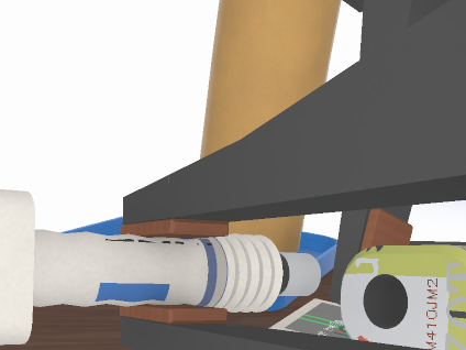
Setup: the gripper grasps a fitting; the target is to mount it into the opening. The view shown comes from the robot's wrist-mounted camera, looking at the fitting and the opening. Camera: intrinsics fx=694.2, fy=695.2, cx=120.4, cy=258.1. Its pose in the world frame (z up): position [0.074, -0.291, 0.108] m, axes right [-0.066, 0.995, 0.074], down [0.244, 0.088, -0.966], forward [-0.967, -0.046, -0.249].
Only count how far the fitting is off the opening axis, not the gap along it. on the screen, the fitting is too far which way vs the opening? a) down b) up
b

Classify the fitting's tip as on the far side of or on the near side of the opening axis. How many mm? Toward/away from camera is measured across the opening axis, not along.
18 mm to the far side

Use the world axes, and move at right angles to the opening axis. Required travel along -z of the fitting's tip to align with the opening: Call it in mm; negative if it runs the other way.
-1

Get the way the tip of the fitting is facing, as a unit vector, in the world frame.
[-0.52, 0.85, -0.09]

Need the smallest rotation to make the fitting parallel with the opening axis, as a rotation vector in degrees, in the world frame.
[0, 0, 0]

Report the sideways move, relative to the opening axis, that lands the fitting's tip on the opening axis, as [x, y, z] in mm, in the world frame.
[15.7, 9.6, 0.7]

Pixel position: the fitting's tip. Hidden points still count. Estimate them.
[305, 274]

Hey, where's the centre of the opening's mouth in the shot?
[384, 301]

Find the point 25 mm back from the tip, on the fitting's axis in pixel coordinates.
[196, 272]

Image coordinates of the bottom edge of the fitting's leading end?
[305, 295]

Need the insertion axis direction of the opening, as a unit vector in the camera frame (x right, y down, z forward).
[0.88, 0.02, 0.48]

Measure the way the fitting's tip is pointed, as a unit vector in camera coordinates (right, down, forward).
[0.87, 0.03, 0.49]

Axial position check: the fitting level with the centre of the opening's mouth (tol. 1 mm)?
yes

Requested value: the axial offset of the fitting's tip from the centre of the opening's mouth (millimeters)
0

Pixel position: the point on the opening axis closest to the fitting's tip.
[384, 301]

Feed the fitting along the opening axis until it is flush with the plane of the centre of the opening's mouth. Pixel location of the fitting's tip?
[306, 274]
